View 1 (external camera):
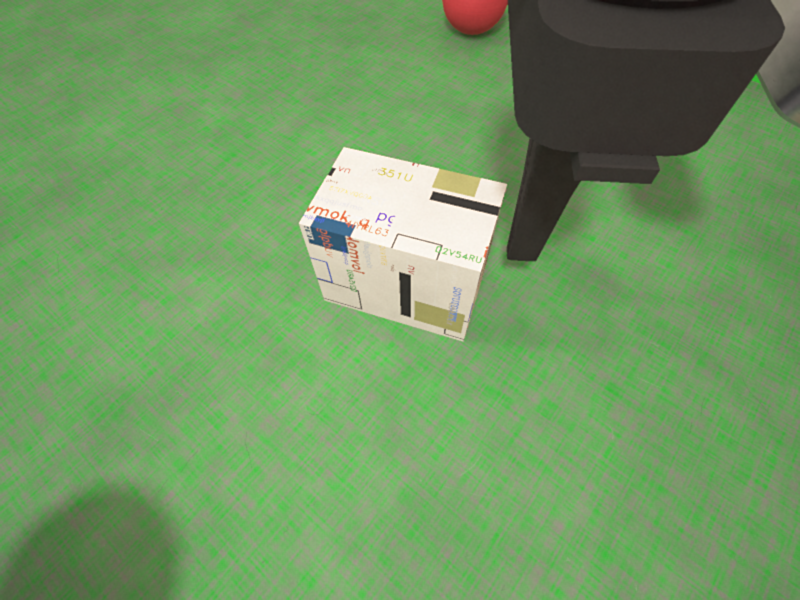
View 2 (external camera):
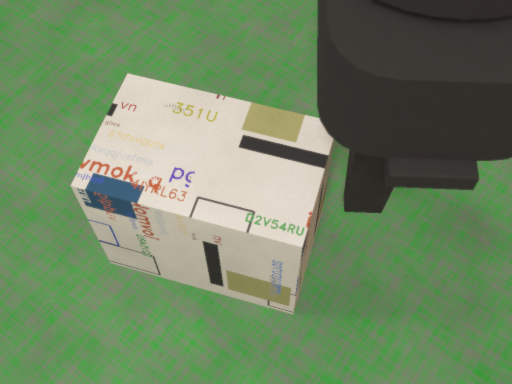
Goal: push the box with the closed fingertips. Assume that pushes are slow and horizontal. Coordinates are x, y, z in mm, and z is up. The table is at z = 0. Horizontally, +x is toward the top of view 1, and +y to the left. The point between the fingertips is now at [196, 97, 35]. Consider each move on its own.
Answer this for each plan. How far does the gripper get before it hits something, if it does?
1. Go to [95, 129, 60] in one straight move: All the way
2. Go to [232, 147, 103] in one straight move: About 12 mm
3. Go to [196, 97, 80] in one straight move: All the way
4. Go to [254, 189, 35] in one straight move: About 7 mm
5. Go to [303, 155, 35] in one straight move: About 9 mm
